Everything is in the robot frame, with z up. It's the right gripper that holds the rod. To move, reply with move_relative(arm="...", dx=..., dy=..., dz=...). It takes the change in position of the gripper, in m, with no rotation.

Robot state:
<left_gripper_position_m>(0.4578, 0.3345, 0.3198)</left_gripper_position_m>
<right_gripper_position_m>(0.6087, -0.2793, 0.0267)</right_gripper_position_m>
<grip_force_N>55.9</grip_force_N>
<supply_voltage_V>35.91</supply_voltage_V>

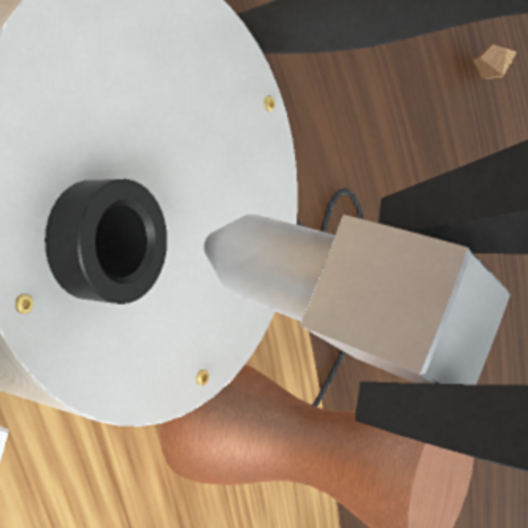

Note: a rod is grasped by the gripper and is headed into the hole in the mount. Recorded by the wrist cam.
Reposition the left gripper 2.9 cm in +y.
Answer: move_relative(arm="left", dx=0.0000, dy=0.0290, dz=0.0000)

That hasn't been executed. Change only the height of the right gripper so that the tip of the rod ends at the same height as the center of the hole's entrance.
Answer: move_relative(arm="right", dx=0.0000, dy=0.0000, dz=-0.0255)
